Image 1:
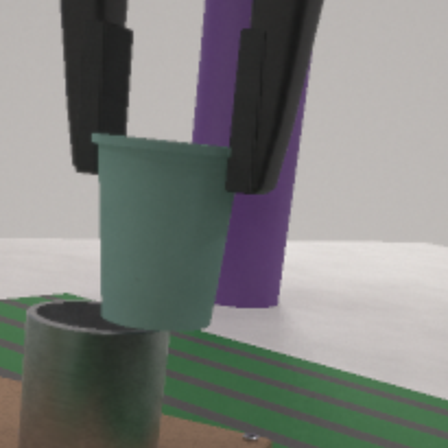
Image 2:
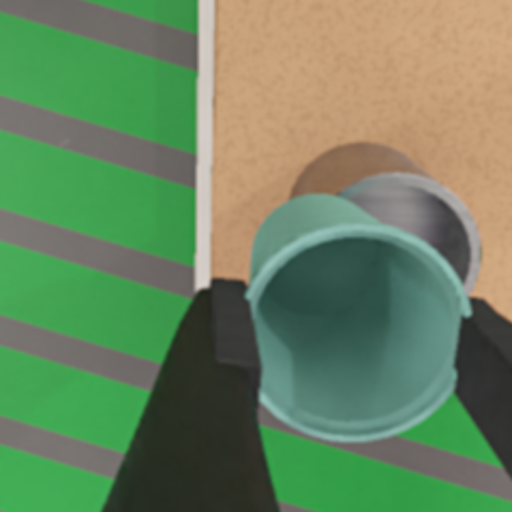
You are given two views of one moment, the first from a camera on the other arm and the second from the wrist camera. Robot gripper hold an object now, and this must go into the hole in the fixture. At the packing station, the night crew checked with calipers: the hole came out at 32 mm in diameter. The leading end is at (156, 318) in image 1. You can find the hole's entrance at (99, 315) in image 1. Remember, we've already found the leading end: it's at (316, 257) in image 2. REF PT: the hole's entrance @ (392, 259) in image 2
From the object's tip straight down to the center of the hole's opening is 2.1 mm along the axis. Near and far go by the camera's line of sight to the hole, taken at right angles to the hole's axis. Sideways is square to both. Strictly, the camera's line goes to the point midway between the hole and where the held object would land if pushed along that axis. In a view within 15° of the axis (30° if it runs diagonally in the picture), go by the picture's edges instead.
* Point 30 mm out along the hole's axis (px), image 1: (109, 196)
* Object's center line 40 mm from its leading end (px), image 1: (169, 153)
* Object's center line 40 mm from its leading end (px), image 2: (350, 329)
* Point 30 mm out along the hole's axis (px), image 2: (428, 310)
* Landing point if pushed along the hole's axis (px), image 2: (314, 254)
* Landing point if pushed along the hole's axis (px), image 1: (155, 327)
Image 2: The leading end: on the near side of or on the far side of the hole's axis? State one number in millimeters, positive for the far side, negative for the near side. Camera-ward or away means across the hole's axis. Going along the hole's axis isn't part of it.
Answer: -8.7
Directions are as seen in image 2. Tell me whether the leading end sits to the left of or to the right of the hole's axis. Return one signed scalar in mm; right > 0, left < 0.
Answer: -13.4
